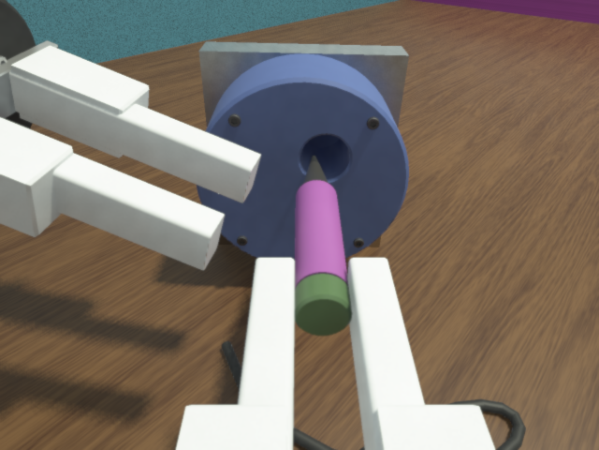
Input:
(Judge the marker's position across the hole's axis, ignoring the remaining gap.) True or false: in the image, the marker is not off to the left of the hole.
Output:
False
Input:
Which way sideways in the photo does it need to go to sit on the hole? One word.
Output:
right
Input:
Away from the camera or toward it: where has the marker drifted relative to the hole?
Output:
Toward it
